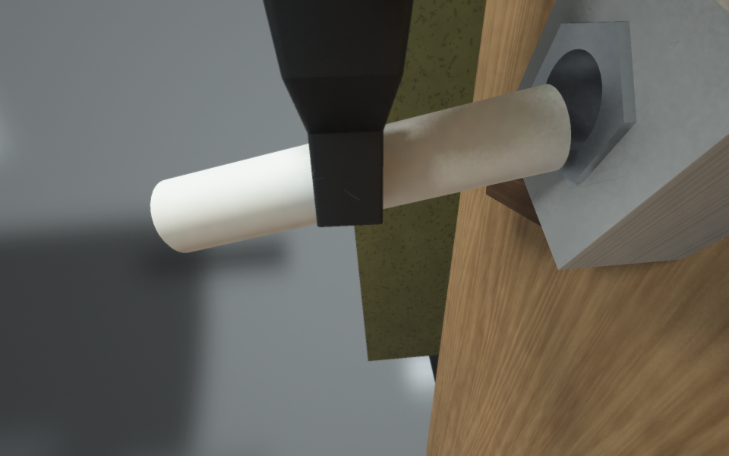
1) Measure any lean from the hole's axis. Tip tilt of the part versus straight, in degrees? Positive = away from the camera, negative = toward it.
-5°

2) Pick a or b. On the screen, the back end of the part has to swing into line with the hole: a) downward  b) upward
b

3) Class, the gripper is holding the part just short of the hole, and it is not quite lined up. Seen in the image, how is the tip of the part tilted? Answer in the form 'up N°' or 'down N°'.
up 9°

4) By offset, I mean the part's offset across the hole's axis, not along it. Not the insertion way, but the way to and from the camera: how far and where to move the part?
1 mm closer to the camera

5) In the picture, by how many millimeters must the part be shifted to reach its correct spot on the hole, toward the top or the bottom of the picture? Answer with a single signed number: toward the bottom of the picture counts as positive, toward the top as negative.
-7 mm
